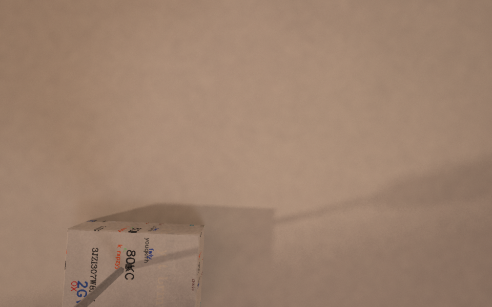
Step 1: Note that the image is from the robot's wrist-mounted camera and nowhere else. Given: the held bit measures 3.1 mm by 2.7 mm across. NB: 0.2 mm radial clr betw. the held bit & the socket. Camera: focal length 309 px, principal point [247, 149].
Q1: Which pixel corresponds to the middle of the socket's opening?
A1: [128, 266]

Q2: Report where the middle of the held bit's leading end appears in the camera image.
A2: [120, 270]

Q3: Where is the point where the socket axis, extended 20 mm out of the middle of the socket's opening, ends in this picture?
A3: [109, 284]

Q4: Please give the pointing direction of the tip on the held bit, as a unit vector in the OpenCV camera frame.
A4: [-0.03, 0.04, 1.00]

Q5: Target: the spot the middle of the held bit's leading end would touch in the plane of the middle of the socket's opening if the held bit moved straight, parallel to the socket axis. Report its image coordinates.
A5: [123, 268]

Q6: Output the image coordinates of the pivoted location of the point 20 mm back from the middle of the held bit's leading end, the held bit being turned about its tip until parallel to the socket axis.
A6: [100, 288]

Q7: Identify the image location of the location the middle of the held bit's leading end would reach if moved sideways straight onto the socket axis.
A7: [126, 268]

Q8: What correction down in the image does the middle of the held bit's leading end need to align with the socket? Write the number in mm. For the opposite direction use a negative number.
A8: -1

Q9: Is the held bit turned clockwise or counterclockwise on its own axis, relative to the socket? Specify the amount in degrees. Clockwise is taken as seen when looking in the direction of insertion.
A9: Can't tell exactly from this view: somewhere between 11° clockwise and 23° counterclockwise. I'd look again from closer, or from another side.
